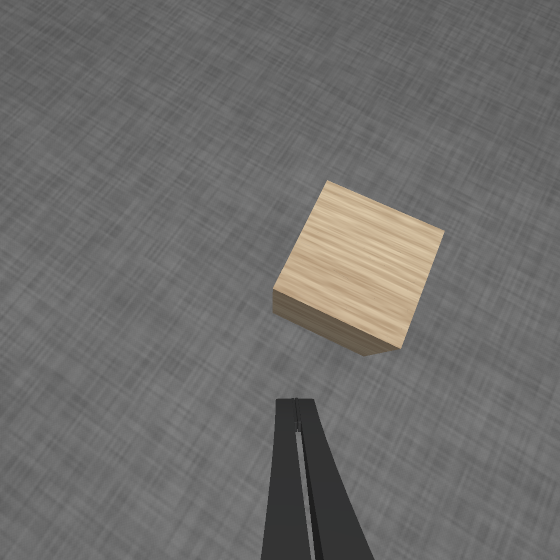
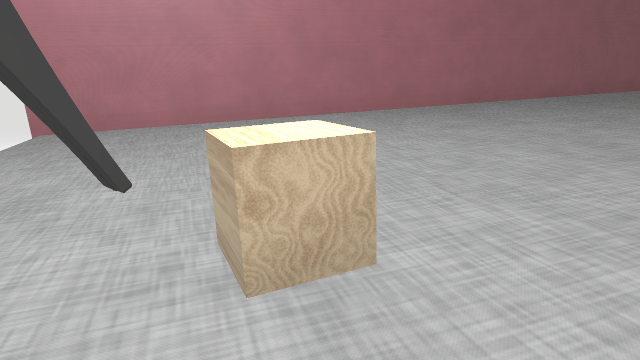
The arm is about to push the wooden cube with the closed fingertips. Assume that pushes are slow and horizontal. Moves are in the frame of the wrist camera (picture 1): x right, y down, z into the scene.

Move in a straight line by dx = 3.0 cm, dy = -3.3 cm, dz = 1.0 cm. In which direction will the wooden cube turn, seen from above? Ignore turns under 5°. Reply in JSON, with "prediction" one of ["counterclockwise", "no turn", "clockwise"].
{"prediction": "counterclockwise"}

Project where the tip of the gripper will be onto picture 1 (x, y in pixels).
[360, 321]

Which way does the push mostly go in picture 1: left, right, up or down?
up

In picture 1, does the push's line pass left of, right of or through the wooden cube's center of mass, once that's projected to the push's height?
Right of it

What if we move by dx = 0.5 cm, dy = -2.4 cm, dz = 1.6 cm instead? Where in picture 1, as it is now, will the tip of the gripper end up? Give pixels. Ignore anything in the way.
[303, 338]

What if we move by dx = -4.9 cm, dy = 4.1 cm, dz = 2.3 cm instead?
[192, 469]

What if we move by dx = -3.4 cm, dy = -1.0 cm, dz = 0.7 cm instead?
[215, 372]

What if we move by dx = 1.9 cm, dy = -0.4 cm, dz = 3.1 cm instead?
[329, 372]
